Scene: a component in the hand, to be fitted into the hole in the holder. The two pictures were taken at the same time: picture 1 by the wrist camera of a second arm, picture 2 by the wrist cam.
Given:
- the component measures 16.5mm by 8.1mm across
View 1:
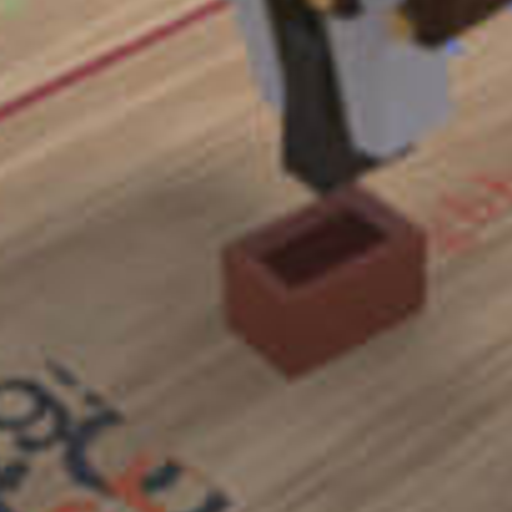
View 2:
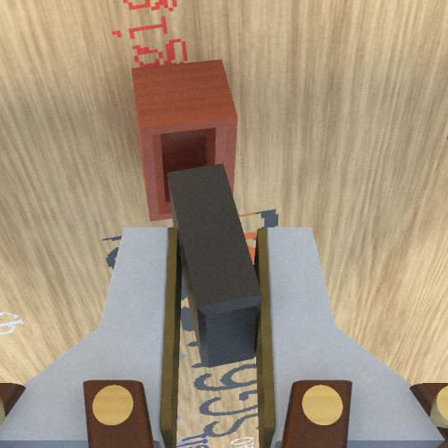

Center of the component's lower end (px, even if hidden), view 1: (348, 164)
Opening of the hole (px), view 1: (323, 238)
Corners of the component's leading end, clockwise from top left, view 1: (291, 175), (374, 132), (405, 154), (322, 197)
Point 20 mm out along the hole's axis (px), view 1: (320, 117)
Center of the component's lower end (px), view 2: (196, 200)
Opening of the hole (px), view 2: (190, 173)
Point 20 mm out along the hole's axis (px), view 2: (210, 272)
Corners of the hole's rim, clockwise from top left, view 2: (161, 140), (217, 133), (215, 202), (166, 208)
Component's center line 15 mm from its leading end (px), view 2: (216, 281)
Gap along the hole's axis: 9.8 mm
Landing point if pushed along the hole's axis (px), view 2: (187, 153)
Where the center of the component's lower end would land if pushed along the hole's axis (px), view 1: (349, 223)

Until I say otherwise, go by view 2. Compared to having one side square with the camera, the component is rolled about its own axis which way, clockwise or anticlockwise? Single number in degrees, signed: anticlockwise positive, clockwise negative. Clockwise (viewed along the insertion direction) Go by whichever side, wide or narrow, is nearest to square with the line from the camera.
-6

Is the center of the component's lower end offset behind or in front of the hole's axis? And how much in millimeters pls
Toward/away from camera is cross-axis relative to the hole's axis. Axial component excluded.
4.9 mm in front

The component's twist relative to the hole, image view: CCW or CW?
CCW

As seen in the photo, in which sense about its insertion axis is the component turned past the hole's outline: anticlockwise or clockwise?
anticlockwise

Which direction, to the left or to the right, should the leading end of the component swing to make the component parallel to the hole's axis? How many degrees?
2 degrees right

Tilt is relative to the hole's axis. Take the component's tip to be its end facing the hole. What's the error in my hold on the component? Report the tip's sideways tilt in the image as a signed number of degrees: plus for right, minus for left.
-2°

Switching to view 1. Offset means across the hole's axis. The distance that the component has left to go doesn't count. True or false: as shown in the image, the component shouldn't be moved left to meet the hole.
False
